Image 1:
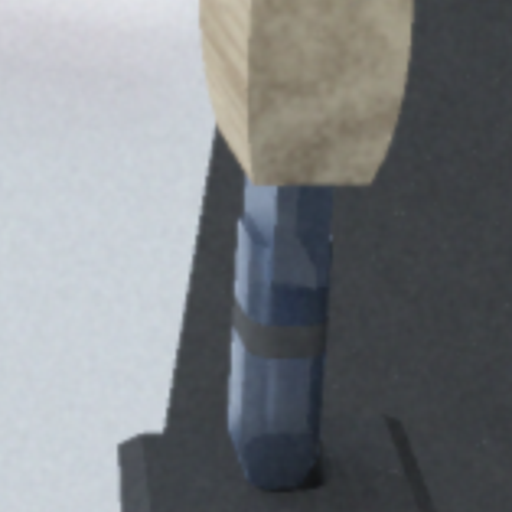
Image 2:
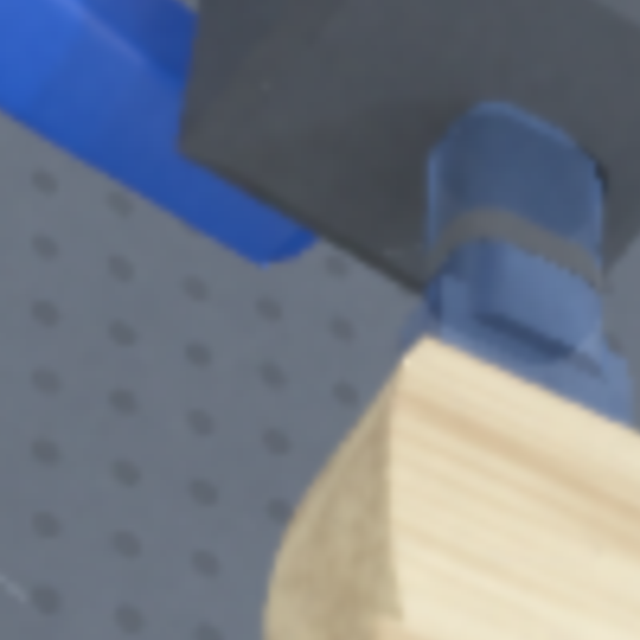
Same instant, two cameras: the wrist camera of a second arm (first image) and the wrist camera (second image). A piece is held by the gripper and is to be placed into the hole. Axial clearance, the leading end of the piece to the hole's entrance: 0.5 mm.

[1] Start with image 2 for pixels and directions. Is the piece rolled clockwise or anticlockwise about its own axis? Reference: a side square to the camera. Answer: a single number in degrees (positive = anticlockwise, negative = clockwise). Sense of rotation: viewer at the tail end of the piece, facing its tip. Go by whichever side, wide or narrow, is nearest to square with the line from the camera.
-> -31.1
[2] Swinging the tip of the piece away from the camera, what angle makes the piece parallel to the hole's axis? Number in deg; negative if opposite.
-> 5.6
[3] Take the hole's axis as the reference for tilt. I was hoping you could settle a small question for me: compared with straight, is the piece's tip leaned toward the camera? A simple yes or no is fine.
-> Yes
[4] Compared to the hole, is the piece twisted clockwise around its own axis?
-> no
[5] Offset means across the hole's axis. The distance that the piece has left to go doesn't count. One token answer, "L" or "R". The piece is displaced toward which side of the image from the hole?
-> L
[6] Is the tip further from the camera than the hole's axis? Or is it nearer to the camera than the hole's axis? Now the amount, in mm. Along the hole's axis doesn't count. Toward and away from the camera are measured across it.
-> 2.6 mm nearer
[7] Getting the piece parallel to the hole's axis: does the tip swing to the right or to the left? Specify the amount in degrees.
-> 0.0°
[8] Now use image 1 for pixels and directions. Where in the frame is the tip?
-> [271, 469]
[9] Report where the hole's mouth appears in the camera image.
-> [287, 461]
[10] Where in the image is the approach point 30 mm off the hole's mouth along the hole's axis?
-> [282, 153]
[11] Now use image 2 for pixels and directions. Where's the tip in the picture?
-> [512, 144]
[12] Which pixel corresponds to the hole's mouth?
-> [523, 176]
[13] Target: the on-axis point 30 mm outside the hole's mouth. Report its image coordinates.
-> [526, 450]
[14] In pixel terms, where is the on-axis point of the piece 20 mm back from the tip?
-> [513, 345]
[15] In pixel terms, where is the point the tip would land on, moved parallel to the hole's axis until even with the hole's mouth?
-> [512, 140]
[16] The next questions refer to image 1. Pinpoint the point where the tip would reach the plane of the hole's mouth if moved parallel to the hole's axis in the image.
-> [271, 474]
